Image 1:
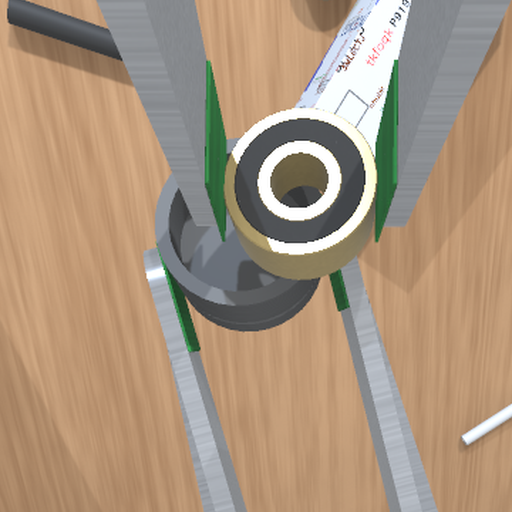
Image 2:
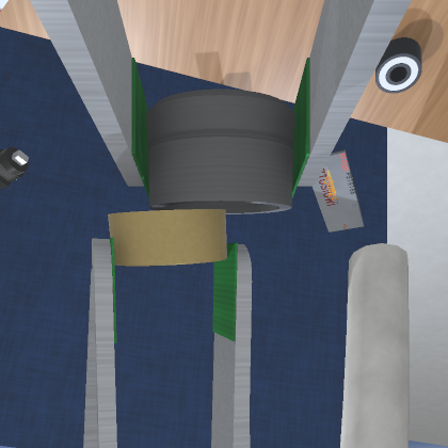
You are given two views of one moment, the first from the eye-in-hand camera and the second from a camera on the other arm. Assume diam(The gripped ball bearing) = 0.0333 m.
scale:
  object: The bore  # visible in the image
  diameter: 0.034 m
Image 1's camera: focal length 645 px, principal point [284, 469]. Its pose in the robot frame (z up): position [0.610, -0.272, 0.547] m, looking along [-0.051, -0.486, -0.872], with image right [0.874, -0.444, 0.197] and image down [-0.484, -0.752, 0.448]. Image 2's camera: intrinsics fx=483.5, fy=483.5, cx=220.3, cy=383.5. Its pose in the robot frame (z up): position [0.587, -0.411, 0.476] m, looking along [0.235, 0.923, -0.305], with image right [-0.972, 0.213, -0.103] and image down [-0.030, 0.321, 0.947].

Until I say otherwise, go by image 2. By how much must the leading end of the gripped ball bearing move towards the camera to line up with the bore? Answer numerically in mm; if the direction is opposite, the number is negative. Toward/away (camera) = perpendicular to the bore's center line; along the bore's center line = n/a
-1.8
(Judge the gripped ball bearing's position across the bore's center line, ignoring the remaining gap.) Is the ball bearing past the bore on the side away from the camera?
No
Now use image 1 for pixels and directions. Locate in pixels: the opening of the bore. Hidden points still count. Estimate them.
[239, 221]
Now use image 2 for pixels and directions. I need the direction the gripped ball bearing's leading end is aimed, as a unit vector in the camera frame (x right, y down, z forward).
[-0.04, -0.95, -0.31]
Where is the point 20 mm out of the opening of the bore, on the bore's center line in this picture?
[220, 278]
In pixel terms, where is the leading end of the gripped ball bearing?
[167, 212]
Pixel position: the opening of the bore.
[220, 208]
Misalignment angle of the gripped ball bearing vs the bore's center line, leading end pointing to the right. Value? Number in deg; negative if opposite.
-2
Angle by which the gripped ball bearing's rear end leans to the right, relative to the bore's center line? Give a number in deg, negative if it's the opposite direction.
2
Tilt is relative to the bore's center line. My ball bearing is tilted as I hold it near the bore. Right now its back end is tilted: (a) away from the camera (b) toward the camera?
a
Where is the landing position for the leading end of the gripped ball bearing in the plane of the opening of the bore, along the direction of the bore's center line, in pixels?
[167, 207]
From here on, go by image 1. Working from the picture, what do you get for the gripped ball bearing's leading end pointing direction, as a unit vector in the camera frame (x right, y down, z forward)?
[0.10, 0.09, 0.99]
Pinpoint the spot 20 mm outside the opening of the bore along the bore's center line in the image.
[227, 179]
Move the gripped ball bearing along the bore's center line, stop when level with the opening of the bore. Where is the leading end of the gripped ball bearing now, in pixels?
[303, 213]
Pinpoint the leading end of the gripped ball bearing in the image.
[303, 211]
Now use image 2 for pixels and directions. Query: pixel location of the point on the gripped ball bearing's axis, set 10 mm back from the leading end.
[169, 248]
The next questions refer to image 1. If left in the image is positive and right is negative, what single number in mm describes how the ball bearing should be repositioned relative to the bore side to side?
+15.5 mm
